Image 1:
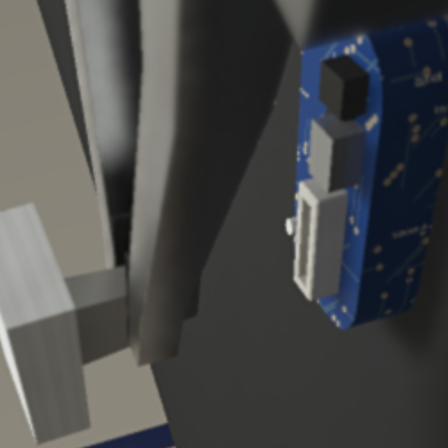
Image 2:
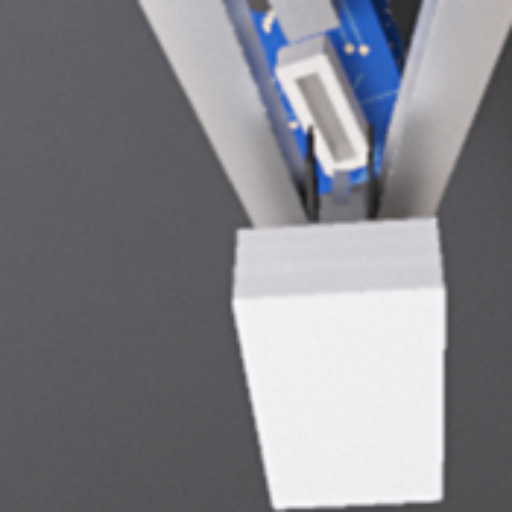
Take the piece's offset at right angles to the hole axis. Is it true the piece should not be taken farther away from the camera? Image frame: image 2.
No
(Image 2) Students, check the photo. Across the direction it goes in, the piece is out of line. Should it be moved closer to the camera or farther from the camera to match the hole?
Farther
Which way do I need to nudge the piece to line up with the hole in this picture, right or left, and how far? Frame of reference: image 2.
Left, 3.5 mm
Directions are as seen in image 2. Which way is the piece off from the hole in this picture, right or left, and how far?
Right, 3.5 mm
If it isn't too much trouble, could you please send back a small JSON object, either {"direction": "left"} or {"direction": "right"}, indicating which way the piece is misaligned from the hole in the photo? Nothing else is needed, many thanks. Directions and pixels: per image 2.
{"direction": "right"}
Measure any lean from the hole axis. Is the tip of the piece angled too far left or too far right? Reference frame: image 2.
Too far left
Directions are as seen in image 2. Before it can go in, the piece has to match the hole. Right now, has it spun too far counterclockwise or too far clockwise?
clockwise
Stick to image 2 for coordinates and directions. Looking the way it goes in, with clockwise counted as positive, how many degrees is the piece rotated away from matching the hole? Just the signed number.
+18
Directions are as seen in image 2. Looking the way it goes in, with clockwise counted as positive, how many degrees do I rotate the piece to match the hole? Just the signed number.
-18
